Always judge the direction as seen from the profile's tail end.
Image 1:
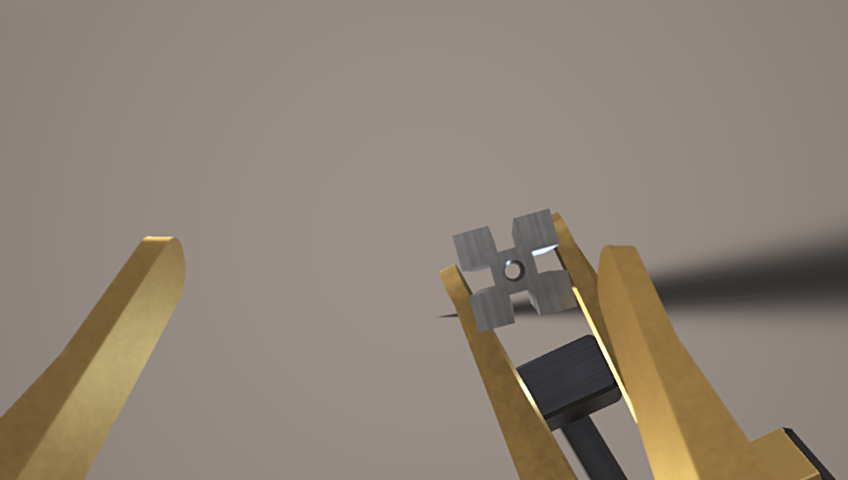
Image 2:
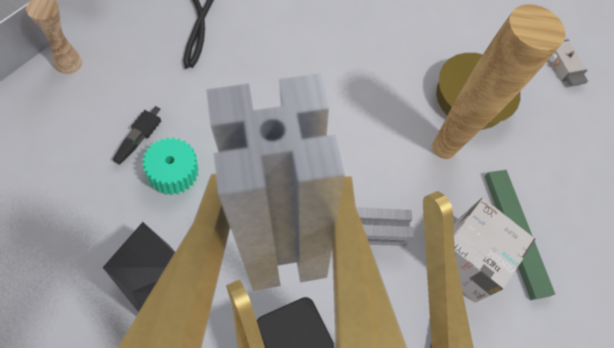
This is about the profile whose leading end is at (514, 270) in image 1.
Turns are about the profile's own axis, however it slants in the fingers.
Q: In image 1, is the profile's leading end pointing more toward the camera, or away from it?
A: toward
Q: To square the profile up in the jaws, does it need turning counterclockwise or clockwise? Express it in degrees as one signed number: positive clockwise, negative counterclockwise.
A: +12
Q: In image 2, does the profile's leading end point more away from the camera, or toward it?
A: away
